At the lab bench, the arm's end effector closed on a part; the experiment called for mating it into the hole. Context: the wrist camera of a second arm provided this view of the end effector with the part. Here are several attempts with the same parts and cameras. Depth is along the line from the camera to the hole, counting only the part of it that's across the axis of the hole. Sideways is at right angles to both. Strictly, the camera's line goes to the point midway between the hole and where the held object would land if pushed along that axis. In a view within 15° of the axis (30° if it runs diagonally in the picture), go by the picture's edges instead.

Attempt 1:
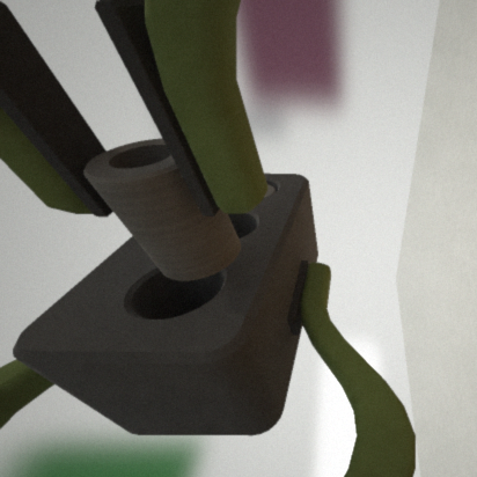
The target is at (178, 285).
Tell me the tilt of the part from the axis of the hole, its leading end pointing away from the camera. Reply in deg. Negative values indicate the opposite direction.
2
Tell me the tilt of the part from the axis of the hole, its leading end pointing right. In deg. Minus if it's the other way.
4
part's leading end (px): (201, 253)
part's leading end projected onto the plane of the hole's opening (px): (212, 275)

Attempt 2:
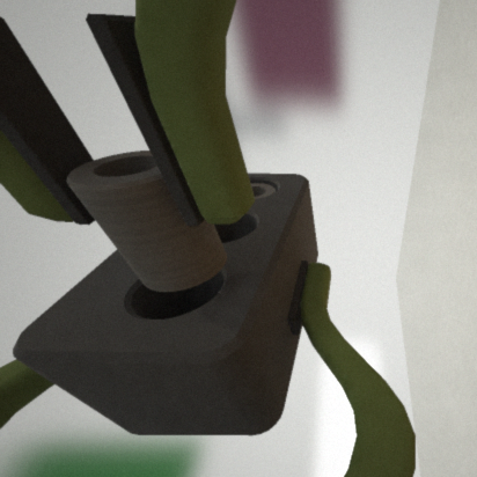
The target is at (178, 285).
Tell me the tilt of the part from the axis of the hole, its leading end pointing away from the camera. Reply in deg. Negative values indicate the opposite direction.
0
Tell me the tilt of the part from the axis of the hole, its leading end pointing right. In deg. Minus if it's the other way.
1
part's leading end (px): (186, 265)
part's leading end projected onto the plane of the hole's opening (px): (195, 282)

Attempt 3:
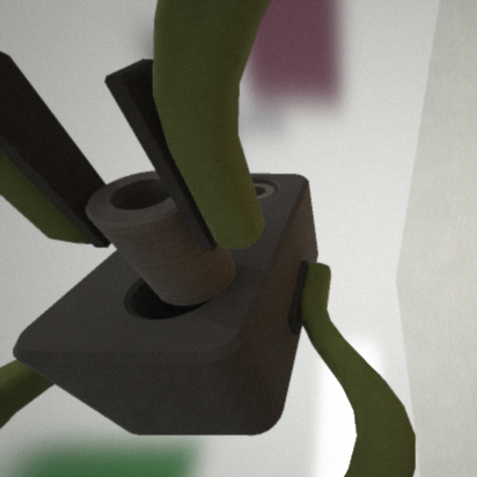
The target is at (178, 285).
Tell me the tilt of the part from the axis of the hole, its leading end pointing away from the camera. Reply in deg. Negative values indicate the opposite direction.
7
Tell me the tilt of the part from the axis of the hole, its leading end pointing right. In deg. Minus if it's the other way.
4
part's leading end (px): (197, 276)
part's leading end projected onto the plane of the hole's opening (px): (199, 280)

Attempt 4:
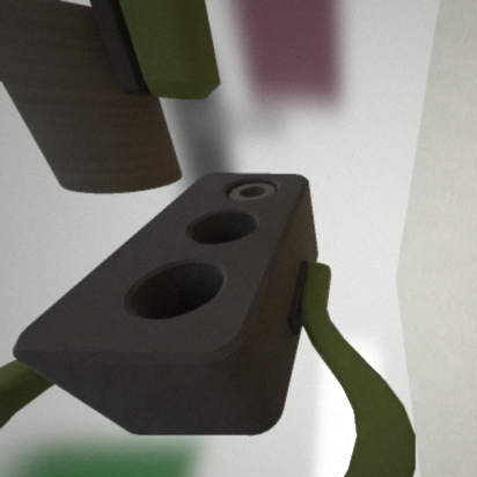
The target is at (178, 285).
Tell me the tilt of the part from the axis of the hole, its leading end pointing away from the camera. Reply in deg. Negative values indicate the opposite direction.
-2
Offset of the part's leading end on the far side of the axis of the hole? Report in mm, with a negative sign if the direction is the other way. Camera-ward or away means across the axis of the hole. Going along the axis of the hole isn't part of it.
0.4
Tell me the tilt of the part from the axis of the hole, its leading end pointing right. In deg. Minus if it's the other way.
-7
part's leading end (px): (126, 177)
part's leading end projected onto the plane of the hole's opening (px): (186, 281)

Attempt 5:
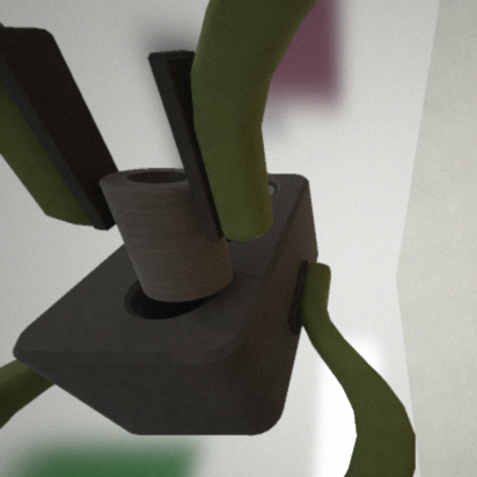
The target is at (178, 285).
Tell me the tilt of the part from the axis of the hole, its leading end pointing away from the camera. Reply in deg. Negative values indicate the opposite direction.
-4
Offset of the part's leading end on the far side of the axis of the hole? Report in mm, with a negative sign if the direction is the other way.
-3.8
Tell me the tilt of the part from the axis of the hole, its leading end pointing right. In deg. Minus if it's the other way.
-10
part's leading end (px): (190, 279)
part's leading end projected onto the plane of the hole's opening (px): (196, 289)

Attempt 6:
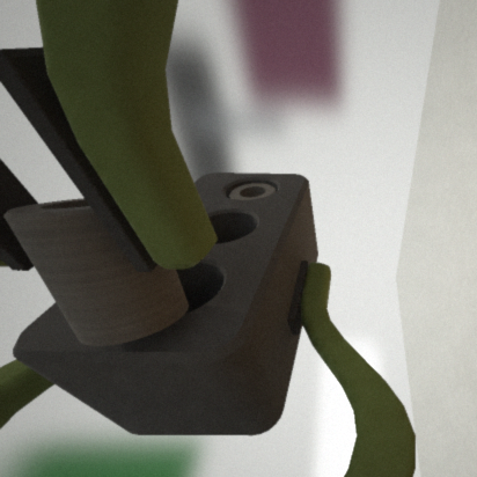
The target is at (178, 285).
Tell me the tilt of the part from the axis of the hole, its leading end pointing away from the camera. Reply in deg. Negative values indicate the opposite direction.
-13
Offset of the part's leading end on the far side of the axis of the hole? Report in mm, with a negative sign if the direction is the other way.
-7.7
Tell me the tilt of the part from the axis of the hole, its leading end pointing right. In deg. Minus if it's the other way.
-10
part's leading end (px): (138, 318)
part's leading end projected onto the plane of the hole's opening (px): (145, 326)

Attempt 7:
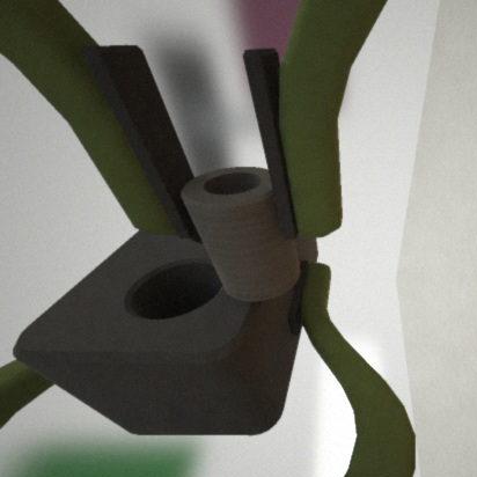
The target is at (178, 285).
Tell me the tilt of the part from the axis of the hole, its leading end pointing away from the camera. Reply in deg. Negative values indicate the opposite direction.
0
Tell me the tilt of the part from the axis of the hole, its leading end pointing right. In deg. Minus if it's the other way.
0
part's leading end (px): (263, 274)
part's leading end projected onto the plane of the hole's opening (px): (265, 282)

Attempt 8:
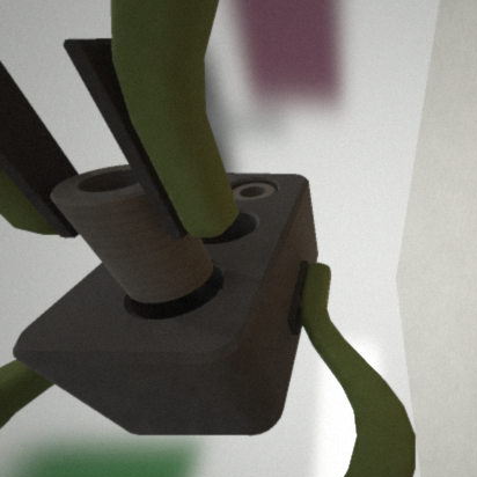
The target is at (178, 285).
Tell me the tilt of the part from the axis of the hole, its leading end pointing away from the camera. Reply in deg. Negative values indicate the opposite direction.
0
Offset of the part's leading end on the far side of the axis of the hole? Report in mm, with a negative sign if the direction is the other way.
0.0
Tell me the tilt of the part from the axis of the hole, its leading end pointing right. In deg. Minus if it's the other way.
0
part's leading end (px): (172, 275)
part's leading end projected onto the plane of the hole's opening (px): (178, 285)
